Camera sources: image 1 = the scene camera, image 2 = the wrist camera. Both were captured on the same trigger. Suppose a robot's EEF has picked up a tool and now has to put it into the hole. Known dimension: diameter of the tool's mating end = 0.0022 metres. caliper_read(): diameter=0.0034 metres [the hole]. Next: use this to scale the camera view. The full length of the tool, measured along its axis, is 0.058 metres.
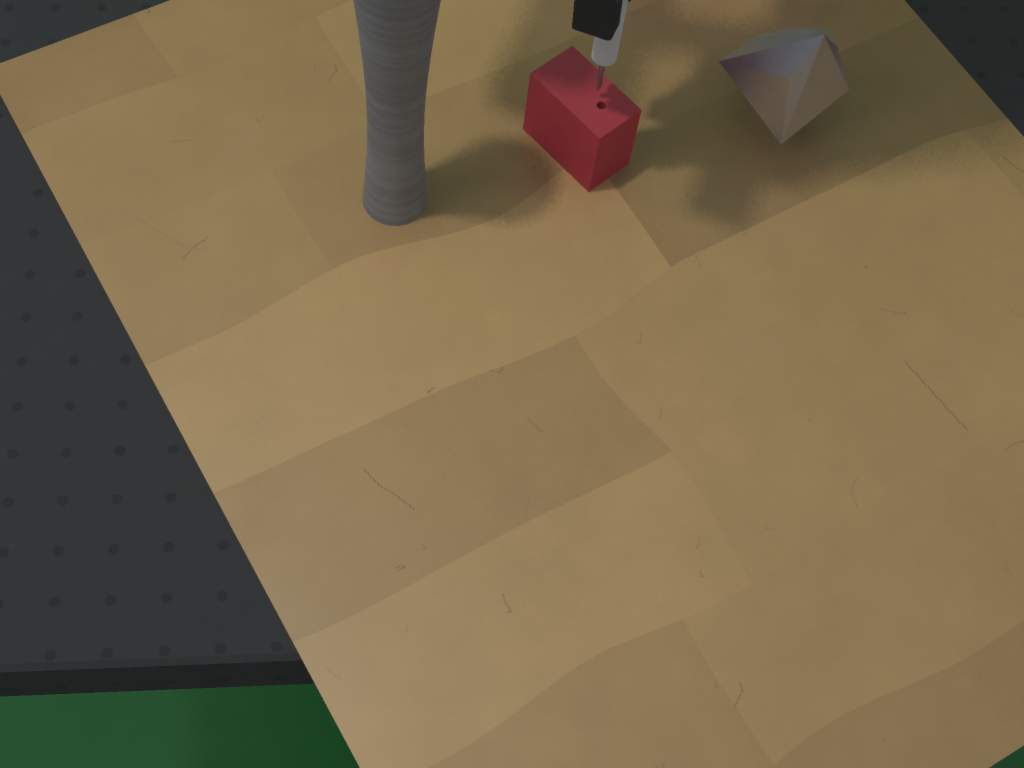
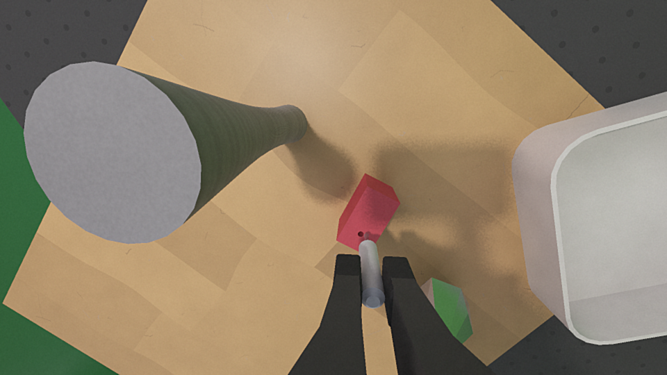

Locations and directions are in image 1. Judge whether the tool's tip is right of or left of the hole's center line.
left
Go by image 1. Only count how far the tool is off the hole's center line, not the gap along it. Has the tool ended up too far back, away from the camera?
Yes
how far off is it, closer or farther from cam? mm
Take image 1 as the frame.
farther, 3.4 mm
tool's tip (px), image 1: (597, 90)
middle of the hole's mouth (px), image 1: (601, 105)
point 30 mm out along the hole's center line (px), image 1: (612, 50)
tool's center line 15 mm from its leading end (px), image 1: (602, 63)
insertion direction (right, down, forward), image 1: [-0.07, 0.46, 0.88]
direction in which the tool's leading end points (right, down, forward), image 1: [-0.07, 0.47, 0.88]
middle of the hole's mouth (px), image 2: (360, 234)
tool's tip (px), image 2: (366, 232)
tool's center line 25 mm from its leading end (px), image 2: (368, 254)
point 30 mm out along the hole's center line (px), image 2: (362, 261)
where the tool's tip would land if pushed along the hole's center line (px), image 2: (365, 229)
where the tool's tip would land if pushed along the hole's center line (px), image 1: (596, 96)
